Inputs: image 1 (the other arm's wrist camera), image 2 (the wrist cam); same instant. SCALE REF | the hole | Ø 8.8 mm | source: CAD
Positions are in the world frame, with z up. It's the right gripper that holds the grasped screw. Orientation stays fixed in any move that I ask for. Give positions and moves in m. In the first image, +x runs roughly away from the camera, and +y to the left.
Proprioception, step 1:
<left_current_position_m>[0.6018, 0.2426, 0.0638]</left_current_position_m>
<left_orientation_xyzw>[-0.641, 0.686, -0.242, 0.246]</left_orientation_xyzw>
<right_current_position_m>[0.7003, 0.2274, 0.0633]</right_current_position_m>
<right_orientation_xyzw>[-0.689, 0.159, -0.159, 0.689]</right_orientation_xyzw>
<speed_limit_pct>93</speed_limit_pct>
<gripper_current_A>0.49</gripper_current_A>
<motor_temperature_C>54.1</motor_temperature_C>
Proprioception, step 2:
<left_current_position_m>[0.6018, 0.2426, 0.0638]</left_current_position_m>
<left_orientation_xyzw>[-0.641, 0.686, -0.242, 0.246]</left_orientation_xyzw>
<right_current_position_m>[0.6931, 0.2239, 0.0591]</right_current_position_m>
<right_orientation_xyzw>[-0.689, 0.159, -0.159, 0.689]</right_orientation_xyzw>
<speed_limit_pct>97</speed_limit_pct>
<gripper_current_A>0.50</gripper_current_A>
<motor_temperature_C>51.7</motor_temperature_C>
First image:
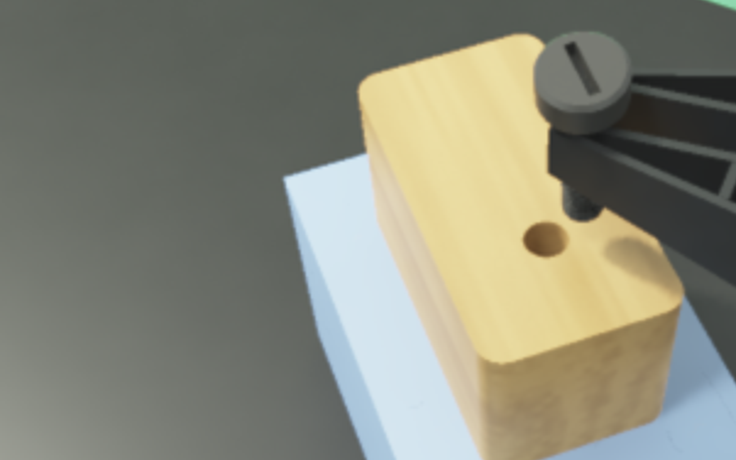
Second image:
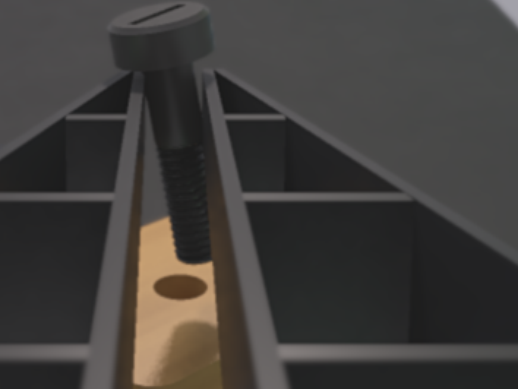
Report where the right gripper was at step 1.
[0.7003, 0.2274, 0.0633]
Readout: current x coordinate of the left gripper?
0.6018 m
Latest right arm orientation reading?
[-0.689, 0.159, -0.159, 0.689]
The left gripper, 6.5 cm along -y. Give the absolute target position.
[0.6018, 0.1776, 0.0638]
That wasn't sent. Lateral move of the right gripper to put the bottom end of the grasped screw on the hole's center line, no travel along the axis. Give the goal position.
[0.6929, 0.2304, 0.0591]
